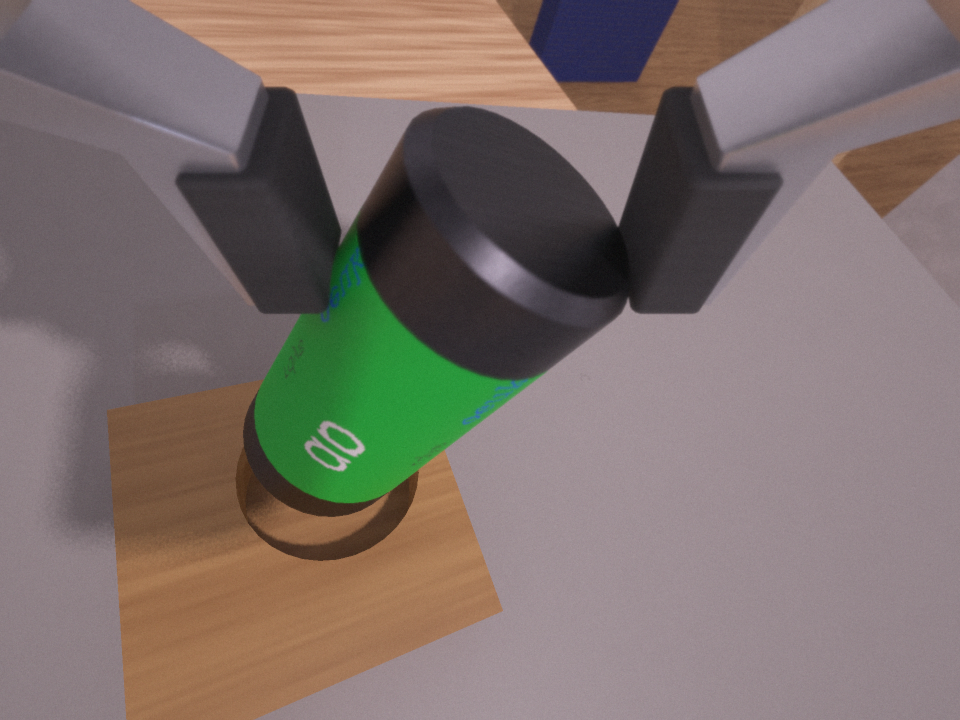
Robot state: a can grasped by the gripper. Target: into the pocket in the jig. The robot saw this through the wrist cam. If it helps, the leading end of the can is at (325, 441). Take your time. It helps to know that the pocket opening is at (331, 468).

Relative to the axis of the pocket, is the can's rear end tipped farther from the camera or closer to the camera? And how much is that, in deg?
Farther, 1°
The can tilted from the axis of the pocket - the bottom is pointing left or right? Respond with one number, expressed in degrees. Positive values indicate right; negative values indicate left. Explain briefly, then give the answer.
Bottom at (325, 441)
50 mm back along its center line: (458, 289)
If it were straight, that would be at (324, 274)
The difference has a component of 137.2 px right
At about 8.18 px/mm, that's 137.2 / 8.18 = 16.8 mm
Its rear end leans asin(16.8 / 50) = 20° that way, so its bottom points left
=> -20
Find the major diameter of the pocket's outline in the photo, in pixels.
184 px
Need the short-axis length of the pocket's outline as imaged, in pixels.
167 px
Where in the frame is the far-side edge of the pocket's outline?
(332, 390)
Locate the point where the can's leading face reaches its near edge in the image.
(324, 509)
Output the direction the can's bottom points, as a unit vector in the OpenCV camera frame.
[-0.55, 0.50, 0.67]
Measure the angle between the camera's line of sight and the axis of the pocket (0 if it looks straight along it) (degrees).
19°
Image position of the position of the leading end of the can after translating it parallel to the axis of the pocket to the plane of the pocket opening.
(325, 467)
